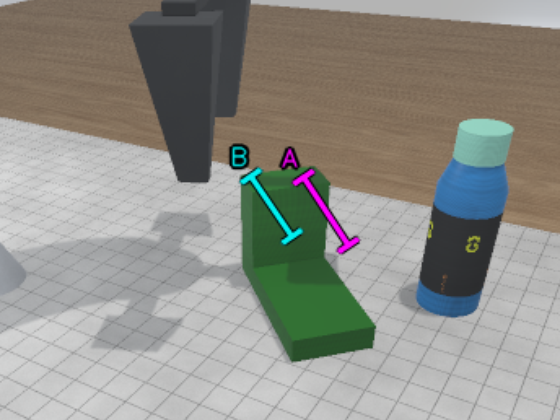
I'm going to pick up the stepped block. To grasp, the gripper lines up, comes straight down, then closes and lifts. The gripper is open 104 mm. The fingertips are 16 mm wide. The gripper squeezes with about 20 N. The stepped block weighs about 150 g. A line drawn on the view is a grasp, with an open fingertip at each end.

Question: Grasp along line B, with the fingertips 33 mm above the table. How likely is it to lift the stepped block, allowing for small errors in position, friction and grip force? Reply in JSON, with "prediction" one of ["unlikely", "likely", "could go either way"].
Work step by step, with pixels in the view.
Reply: Open fingertips: (250, 176) and (292, 236)
Way in: a finger hits the stepped block at (303, 184).
Answer: {"prediction": "unlikely"}
